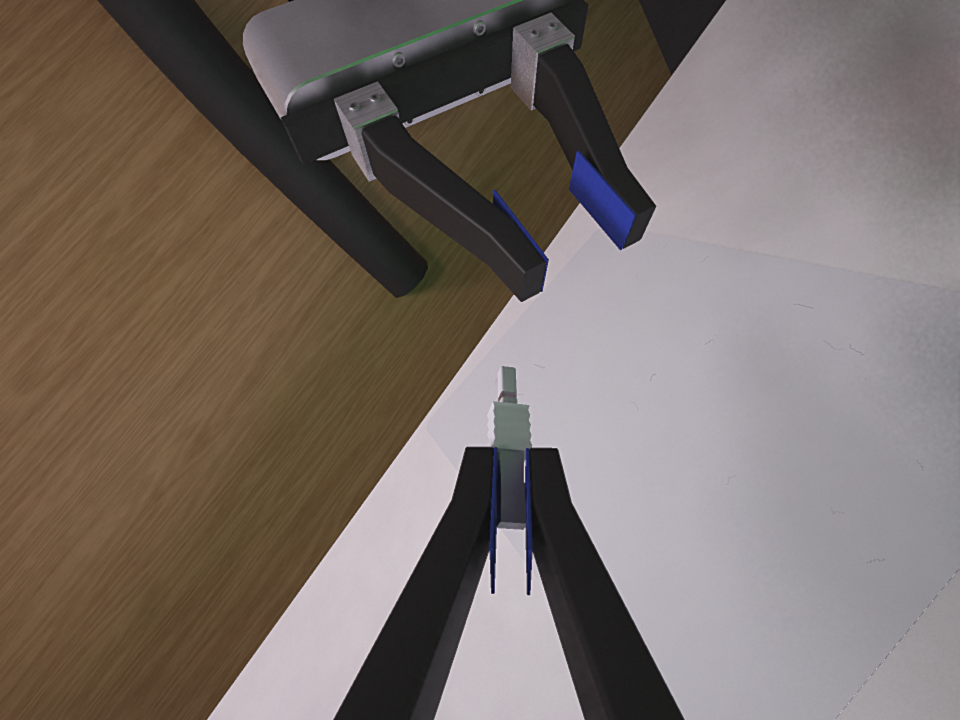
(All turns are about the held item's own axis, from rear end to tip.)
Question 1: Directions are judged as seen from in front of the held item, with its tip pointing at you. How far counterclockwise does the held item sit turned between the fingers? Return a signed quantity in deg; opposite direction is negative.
14

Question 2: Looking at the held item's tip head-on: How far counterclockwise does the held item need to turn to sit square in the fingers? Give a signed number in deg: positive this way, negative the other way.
-14
